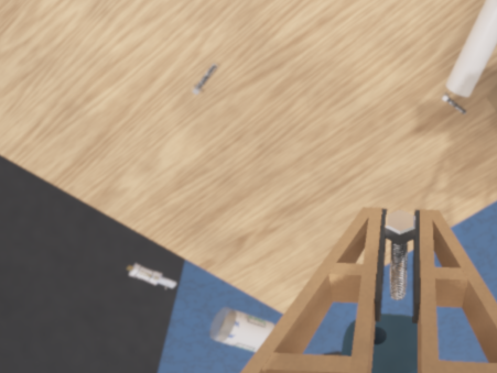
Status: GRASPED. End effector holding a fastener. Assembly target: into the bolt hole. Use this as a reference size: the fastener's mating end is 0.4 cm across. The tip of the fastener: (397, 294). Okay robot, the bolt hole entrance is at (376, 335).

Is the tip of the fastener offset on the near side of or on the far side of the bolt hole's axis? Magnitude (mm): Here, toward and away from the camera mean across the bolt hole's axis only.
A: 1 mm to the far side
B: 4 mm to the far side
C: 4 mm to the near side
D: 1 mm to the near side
B
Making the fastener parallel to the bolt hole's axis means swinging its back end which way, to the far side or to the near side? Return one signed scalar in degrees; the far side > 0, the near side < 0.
2
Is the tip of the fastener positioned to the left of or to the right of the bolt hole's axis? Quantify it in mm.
5 mm right
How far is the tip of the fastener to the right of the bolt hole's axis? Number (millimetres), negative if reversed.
5
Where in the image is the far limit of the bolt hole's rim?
(377, 326)
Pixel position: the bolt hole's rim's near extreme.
(376, 344)
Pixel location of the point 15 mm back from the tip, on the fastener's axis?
(399, 256)
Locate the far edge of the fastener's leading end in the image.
(397, 287)
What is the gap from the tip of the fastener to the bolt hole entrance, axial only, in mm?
13
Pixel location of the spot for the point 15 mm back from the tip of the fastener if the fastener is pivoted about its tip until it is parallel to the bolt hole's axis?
(398, 255)
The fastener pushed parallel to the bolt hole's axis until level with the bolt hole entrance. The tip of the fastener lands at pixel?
(397, 321)
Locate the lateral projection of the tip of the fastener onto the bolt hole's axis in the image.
(375, 308)
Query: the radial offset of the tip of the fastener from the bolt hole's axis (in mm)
7
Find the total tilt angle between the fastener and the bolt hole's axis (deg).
2
